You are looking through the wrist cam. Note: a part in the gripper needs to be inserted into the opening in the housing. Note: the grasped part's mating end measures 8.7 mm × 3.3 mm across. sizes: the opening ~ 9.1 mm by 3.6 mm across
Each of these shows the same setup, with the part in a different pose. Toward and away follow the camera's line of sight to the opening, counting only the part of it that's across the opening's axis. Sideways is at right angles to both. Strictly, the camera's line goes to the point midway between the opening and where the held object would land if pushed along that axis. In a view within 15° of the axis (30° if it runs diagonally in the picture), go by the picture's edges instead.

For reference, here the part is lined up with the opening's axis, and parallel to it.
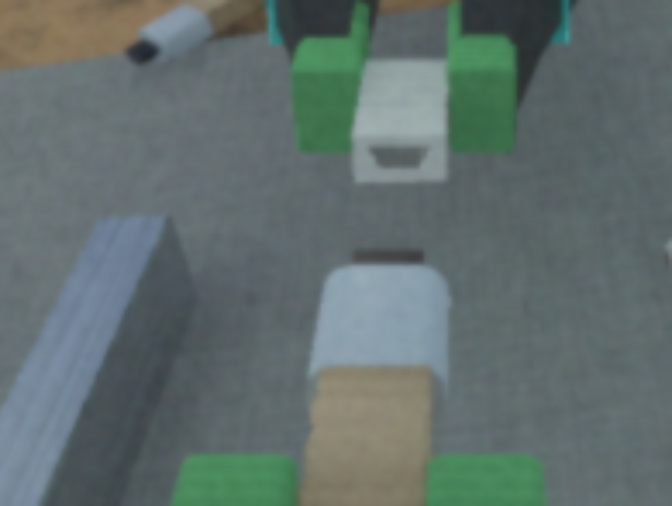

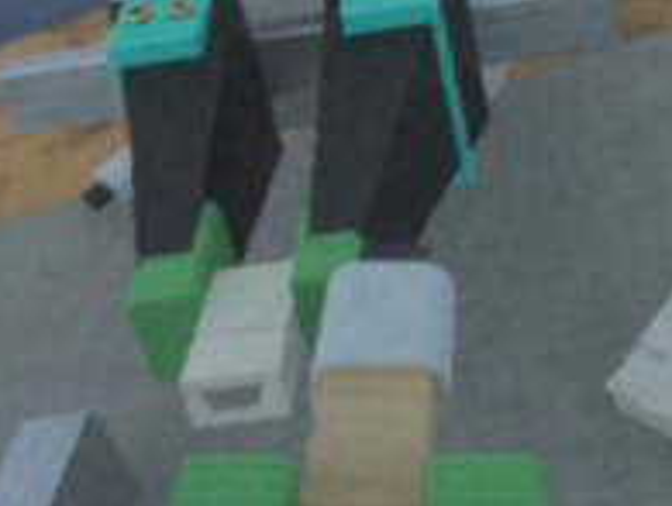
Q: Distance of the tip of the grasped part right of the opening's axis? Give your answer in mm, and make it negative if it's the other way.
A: 16.9
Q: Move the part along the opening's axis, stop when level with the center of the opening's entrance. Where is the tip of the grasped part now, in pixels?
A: [397, 243]

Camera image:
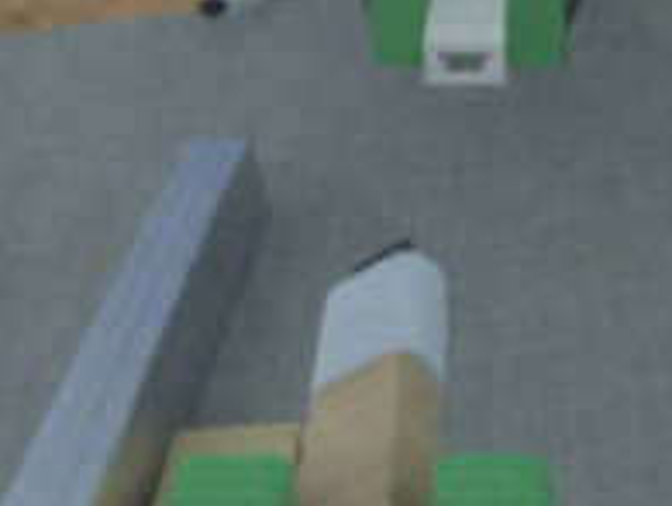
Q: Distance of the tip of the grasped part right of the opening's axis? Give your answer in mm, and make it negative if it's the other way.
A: -7.7
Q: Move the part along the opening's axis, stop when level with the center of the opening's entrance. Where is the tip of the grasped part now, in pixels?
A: [417, 68]

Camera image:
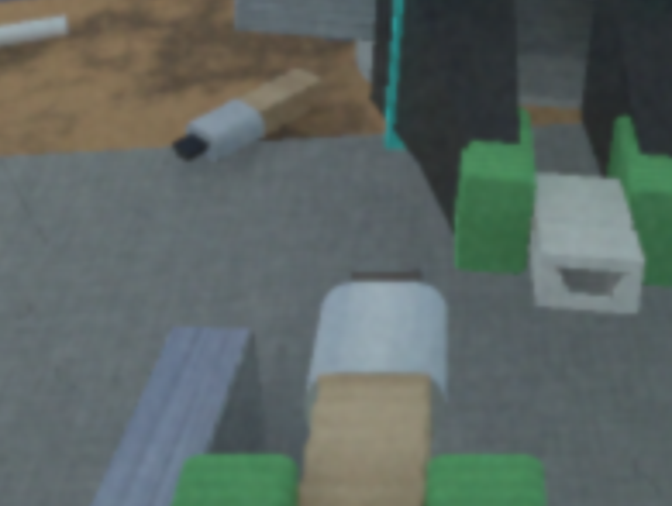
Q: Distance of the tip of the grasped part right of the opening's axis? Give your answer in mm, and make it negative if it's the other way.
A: -25.9
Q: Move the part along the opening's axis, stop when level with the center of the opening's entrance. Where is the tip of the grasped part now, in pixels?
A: [390, 255]

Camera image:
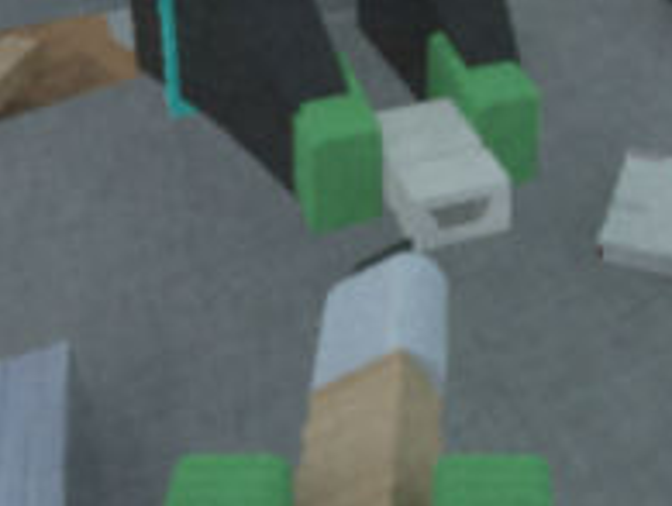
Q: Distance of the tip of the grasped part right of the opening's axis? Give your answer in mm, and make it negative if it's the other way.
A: -10.7
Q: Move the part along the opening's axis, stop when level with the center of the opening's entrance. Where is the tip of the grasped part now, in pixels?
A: [380, 242]

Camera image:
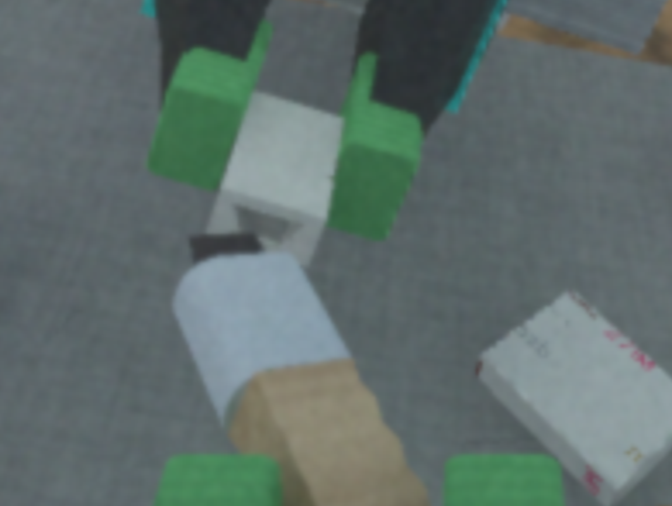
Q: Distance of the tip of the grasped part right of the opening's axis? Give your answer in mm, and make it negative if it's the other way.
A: -5.0
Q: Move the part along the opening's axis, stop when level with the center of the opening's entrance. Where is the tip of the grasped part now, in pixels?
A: [226, 215]

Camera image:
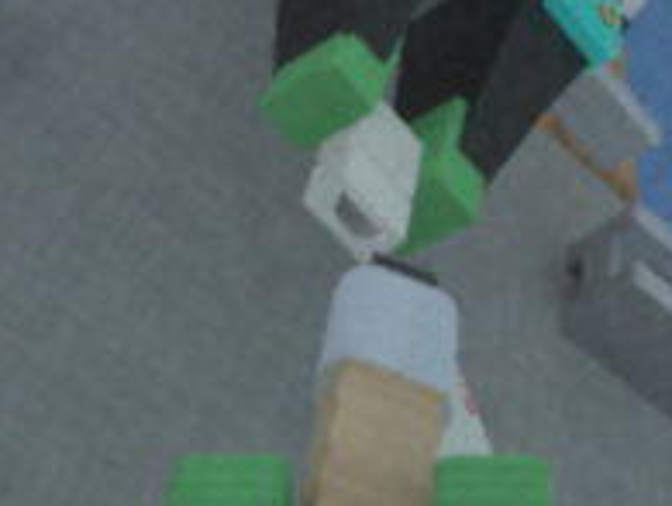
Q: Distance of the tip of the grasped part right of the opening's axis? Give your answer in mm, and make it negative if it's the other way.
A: 7.6
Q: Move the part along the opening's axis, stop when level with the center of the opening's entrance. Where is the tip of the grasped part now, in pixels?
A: [415, 192]

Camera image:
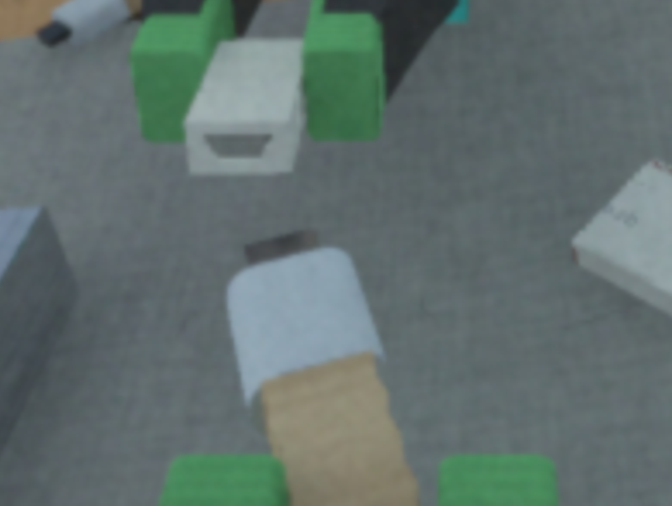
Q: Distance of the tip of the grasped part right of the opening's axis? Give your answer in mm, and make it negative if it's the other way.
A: 8.5
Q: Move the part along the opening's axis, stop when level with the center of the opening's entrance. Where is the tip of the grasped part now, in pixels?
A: [293, 191]
